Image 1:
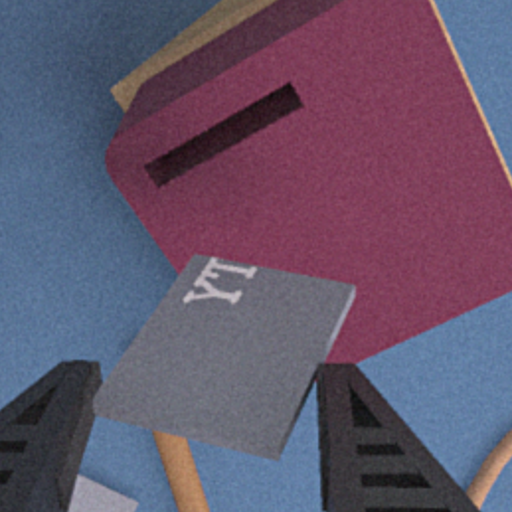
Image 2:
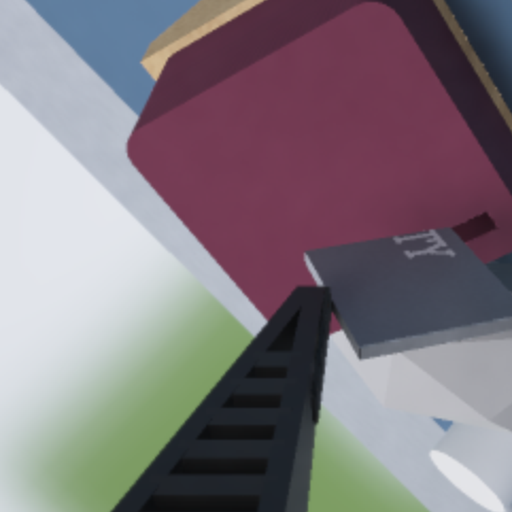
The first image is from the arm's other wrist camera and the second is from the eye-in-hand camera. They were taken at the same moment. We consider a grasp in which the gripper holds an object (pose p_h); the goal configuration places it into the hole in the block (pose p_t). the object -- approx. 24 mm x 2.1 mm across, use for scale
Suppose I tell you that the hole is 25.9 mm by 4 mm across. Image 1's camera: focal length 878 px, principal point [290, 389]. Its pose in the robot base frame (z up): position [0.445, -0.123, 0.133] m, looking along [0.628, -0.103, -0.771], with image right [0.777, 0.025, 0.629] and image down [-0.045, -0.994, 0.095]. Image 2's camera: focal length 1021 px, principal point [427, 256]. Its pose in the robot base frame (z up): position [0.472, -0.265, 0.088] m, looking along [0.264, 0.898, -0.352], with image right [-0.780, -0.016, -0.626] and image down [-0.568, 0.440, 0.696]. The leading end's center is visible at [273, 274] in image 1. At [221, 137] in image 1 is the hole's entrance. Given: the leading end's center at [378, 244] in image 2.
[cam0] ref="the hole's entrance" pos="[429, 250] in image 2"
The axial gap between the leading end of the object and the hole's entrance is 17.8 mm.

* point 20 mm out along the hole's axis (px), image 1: [211, 186]
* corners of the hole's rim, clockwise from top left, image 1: [142, 167], [290, 81], [303, 105], [157, 188]
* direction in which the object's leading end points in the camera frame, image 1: [0.33, -0.67, 0.67]
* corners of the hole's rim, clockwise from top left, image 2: [362, 271], [487, 212], [497, 228], [374, 286]
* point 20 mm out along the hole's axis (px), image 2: [429, 319]
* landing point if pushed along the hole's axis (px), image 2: [382, 185]
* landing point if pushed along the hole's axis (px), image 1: [275, 223]

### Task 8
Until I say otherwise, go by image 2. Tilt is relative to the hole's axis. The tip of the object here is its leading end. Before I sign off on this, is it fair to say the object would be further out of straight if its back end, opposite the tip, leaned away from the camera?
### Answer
No

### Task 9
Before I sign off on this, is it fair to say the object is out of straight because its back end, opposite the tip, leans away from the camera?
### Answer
No

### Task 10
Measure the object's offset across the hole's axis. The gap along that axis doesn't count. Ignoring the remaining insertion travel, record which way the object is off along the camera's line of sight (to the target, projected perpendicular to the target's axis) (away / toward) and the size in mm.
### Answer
Toward, 13.4 mm

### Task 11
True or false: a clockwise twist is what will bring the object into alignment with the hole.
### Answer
False

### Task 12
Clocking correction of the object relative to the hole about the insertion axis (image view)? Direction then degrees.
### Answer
CCW 30 deg

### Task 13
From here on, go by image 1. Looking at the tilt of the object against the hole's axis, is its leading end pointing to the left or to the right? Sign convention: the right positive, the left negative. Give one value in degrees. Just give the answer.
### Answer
17

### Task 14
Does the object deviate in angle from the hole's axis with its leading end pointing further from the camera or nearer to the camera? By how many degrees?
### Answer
nearer, 13 degrees
